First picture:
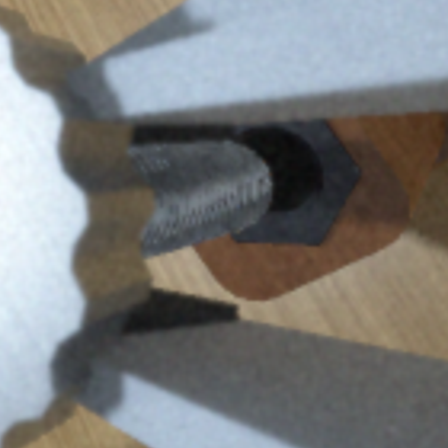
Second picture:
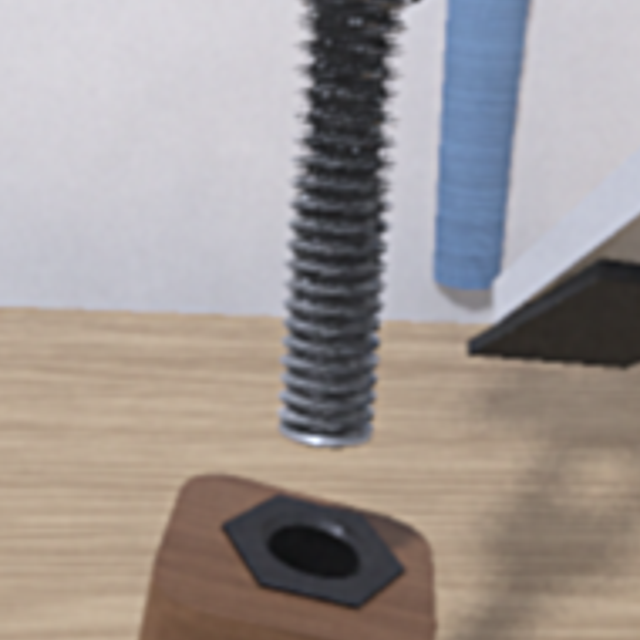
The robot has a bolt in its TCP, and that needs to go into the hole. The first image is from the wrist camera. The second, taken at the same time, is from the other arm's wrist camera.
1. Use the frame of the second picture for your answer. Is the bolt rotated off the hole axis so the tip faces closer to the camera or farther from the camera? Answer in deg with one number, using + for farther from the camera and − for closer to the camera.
-8

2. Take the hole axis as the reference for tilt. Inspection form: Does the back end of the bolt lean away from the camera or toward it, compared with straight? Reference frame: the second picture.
The back end leans 8° away from the camera.

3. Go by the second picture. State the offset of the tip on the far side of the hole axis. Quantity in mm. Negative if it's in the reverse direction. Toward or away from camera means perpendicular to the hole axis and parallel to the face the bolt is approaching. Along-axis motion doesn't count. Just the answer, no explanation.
0.4

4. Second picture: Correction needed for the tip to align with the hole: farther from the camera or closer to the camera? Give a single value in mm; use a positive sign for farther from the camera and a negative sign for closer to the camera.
-0.4

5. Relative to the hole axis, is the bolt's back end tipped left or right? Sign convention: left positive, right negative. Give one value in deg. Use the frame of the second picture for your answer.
12

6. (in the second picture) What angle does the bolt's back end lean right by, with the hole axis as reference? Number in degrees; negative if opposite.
-12
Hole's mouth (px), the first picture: (269, 175)
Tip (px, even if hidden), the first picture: (227, 187)
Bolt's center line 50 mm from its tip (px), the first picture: (143, 198)
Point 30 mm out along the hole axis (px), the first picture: (232, 213)
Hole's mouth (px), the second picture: (317, 544)
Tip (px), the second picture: (325, 434)
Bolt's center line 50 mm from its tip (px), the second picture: (342, 173)
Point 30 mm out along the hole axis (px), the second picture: (353, 427)
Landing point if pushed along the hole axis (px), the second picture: (295, 537)
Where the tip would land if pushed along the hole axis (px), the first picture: (260, 157)
